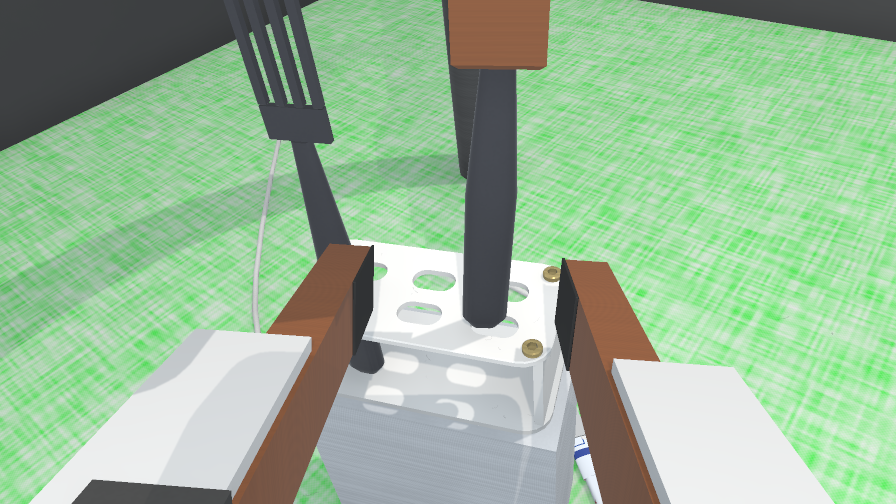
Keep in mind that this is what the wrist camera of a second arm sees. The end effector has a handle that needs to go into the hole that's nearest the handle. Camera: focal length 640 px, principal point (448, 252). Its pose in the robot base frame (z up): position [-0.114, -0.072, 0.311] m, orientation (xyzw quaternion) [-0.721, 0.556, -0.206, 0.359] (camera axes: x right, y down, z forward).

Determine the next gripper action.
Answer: Tilt the handle's rear end 6° left, pivoting on its lower end. Twist it 17° clockwise, as seen from its rear end. Move the handle 3 mm right and 1 mm toward the camera. Then guide it straight in.
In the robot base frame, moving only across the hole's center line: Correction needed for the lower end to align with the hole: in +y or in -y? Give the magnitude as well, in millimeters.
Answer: -y, 3 mm
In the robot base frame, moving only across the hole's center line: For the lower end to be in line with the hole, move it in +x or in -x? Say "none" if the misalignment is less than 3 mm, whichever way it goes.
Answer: none
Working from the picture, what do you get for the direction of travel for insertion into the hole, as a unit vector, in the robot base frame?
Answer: [0.00, 0.00, -1.00]
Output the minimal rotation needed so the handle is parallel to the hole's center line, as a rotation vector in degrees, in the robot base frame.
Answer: [-5, -3, 0]
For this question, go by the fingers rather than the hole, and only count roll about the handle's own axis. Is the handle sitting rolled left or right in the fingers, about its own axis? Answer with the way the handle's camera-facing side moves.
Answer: Right
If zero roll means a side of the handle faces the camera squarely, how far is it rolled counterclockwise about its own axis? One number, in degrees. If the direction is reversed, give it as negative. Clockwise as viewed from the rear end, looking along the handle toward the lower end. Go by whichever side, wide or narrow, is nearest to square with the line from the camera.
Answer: 4
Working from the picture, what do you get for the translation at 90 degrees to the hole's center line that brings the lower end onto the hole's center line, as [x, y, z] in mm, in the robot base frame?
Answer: [0.2, -3.2, 0.0]
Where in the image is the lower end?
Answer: (483, 322)
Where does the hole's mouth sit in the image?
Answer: (494, 325)
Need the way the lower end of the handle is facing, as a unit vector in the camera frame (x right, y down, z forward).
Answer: [0.00, 0.76, 0.64]
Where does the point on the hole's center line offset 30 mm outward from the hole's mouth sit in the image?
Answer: (488, 252)
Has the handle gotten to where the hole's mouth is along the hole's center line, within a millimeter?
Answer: Yes
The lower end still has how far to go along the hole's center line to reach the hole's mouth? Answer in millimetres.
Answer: 1 mm
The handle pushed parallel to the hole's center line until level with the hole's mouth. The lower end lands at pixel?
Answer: (484, 324)
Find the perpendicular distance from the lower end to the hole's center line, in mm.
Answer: 3 mm
